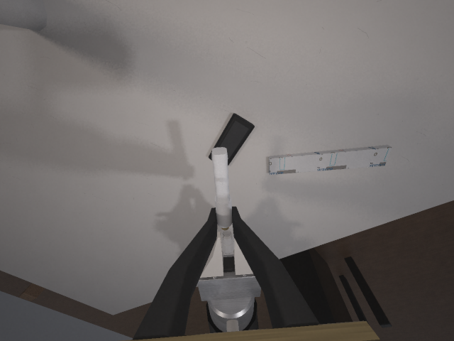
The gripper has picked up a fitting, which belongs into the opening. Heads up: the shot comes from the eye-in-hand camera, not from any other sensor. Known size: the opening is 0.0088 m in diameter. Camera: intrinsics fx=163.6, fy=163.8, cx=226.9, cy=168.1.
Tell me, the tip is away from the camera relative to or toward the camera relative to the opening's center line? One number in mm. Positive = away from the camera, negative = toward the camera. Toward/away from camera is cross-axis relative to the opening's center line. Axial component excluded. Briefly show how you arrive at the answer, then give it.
Tip at (225, 227), opening at (226, 233)
Gap along the axis ≈ 8.6 mm
Pushed straight in, it lands at (225, 233)
Its miss has a component of 0.0 px toward the camera
Scale that way ≈ 0.83 px/mm
Offset = 0.0 / 0.83 = 0.0 mm
Answer: 0.0
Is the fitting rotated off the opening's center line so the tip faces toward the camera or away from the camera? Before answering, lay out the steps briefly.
If it were straight, the fitting would be seen about 42° from end-on
It's seen about 38° from end-on
Its tail end leans 42 - 38 = 4° toward the camera, so its tip points away from the camera
Answer: away
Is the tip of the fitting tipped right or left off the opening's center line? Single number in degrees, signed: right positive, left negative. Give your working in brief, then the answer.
Tip at (225, 227)
50 mm back along its center line: (222, 186)
If it were straight, that would be at (222, 183)
The difference has a component of 0.3 px left
At about 1.24 px/mm, that's 0.3 / 1.24 = 0.2 mm
Its tail end leans asin(0.2 / 50) = 0° that way
Answer: 0
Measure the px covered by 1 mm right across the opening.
1.0
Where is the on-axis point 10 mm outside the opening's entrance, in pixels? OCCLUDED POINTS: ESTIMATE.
(226, 226)
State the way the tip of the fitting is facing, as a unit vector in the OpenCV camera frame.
[0.04, 0.84, 0.54]
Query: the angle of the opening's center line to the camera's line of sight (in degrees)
40
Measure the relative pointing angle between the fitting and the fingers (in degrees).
70
